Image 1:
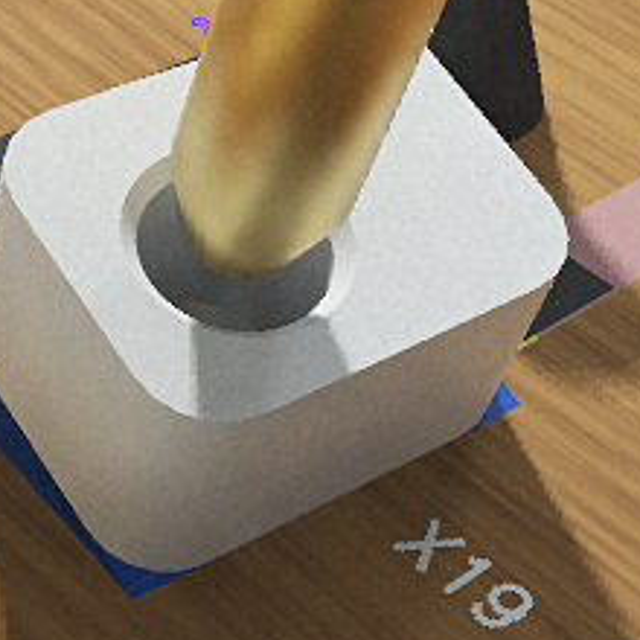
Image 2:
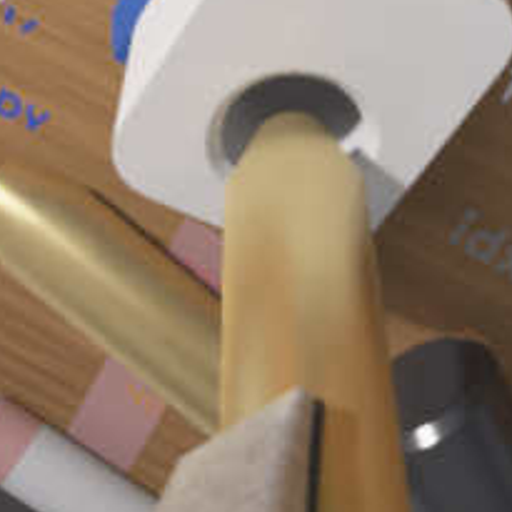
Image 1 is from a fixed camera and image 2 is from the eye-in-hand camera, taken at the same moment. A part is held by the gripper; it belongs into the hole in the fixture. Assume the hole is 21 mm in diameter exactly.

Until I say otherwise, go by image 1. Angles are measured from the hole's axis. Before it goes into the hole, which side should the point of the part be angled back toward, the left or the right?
It should be angled back toward the right.
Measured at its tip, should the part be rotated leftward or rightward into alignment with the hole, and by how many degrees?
Rightward, 2°
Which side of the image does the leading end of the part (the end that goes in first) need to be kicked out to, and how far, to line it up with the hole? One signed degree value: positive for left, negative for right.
-2°
